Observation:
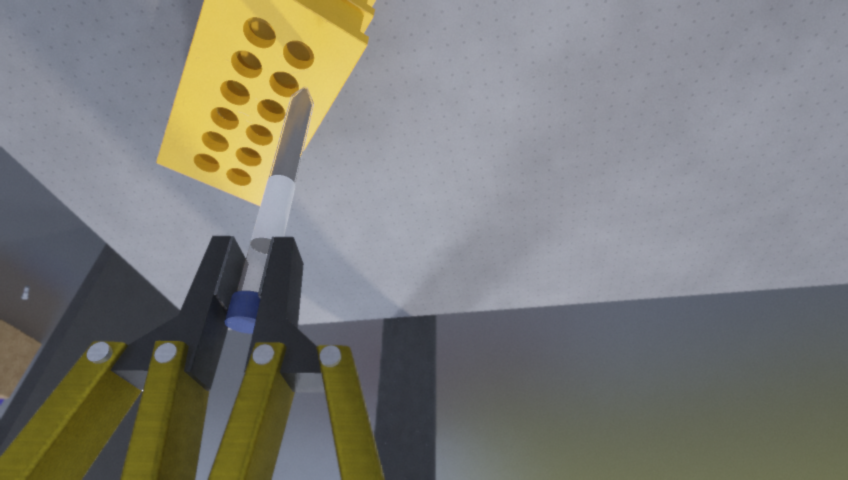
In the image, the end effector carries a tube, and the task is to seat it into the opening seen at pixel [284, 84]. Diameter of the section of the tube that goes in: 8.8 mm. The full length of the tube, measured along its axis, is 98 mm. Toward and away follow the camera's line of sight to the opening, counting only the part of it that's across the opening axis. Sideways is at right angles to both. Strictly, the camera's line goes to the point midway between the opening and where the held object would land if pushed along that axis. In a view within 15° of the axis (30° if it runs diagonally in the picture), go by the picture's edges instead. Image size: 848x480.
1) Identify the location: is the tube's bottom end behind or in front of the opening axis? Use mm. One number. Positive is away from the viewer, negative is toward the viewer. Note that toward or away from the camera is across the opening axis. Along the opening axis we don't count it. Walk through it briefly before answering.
Leading end at (305, 88), opening at (284, 84)
Gap along the axis ≈ 14.7 mm
Pushed straight in, it lands at (312, 68)
Its miss has a component of 26.8 px toward the viewer
Scale that way ≈ 2.06 px/mm
Offset = 26.8 / 2.06 = 13.0 mm
=> -13.0
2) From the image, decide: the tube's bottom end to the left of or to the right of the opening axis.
right
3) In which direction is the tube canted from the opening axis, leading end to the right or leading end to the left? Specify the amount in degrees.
3° left
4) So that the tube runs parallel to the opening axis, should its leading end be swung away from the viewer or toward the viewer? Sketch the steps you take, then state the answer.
If it were straight, the tube would be seen about 36° from end-on
It's seen about 40° from end-on
Its tail end leans 40 - 36 = 4° away from the viewer, so its leading end points toward the viewer
=> away
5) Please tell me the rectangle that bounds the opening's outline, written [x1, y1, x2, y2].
[269, 71, 299, 97]
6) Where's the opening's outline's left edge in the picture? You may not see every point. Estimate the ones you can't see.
(269, 78)
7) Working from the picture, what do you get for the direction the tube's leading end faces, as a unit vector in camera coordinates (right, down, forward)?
[0.01, -0.82, 0.57]
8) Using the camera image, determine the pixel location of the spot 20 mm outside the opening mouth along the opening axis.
(272, 113)
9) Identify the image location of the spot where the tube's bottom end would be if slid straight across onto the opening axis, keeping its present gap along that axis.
(275, 105)
